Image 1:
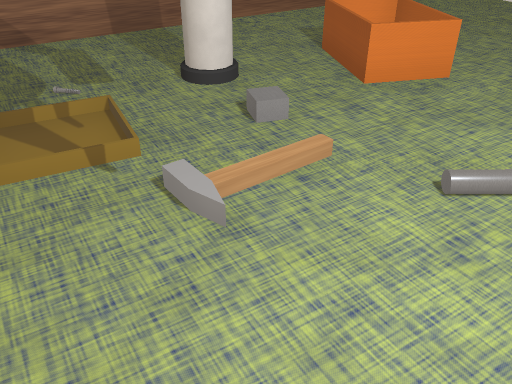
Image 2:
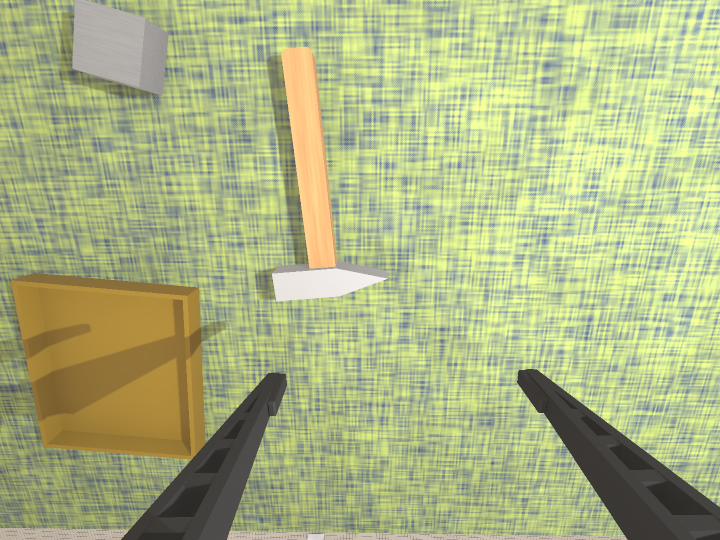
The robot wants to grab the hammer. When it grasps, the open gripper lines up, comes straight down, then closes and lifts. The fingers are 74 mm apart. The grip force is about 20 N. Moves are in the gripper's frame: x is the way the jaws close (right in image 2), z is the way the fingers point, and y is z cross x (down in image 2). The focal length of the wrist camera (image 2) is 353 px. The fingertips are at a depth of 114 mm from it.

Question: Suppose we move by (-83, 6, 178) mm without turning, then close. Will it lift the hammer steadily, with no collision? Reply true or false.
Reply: false
